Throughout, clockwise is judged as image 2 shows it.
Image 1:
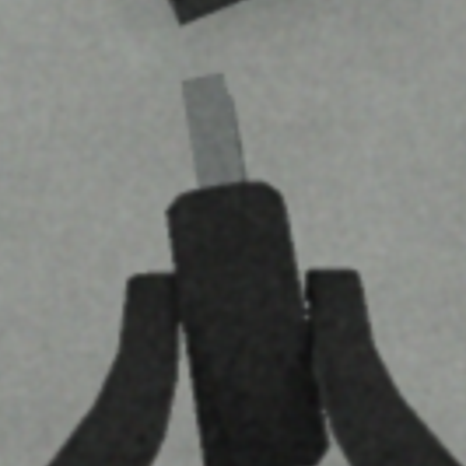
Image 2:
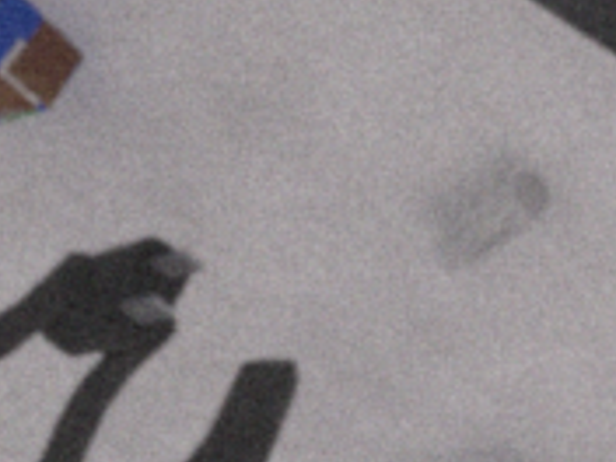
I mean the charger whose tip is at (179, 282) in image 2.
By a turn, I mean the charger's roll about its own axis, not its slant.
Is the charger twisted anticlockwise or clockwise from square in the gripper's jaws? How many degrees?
5 degrees clockwise

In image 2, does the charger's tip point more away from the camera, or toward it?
toward
